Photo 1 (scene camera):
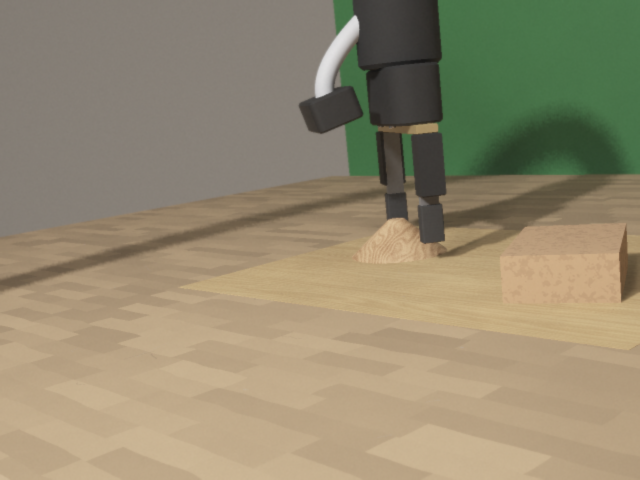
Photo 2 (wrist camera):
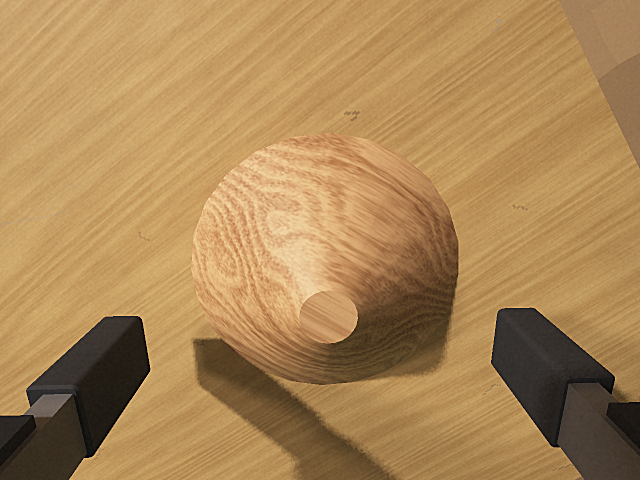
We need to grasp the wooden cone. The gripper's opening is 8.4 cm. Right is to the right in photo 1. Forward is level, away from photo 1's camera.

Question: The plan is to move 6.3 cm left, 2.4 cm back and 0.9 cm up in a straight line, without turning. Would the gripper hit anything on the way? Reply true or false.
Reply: false
